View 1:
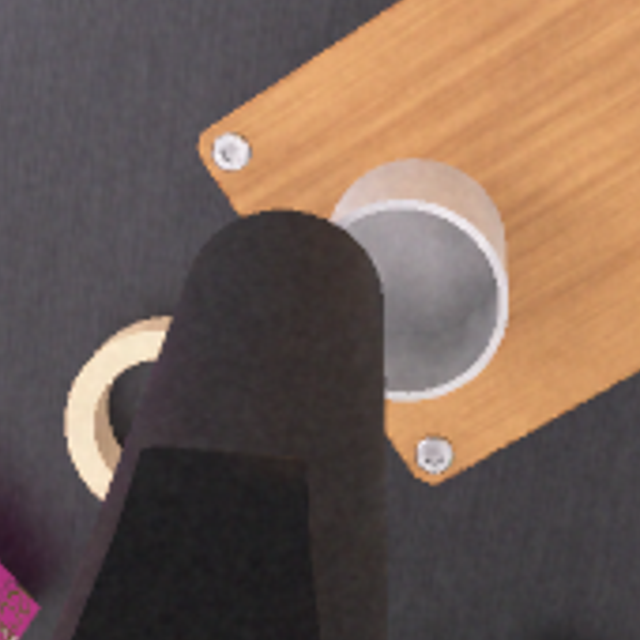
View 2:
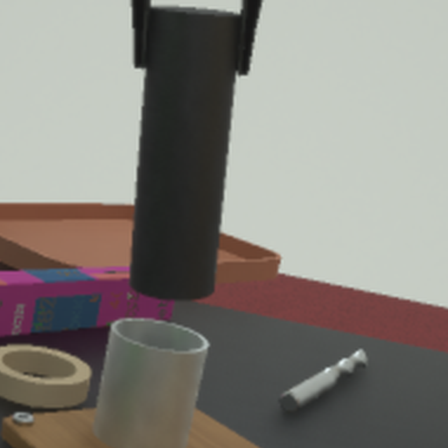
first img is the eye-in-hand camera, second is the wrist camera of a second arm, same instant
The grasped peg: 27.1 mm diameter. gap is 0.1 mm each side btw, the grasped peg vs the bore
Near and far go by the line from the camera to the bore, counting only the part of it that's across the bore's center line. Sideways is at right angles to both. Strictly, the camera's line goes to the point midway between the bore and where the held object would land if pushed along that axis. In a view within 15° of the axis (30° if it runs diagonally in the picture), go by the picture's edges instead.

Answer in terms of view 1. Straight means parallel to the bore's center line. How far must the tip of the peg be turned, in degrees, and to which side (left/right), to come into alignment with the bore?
6.9 degrees, right

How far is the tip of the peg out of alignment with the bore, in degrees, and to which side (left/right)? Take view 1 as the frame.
6.9 degrees, left

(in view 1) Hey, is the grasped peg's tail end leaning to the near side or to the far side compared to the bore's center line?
far side

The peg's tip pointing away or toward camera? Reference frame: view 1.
toward

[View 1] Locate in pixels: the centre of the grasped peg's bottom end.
(283, 303)

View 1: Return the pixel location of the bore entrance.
(403, 301)

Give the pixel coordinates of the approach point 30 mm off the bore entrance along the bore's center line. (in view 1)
(387, 371)

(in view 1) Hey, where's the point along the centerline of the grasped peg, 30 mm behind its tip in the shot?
(265, 408)

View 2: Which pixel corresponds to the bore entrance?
(160, 334)

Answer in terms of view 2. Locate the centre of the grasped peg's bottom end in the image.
(171, 285)

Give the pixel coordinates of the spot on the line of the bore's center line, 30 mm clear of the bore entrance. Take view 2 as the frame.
(179, 239)

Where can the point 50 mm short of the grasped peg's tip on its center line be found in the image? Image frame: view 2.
(185, 129)

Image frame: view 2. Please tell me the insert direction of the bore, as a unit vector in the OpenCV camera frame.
[-0.20, 0.95, 0.23]

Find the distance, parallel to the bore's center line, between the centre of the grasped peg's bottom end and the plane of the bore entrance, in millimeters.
11.9 mm

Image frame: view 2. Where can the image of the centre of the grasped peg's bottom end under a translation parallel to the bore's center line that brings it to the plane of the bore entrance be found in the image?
(164, 321)

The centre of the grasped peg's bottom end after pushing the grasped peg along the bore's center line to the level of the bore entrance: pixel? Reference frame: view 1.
(296, 280)
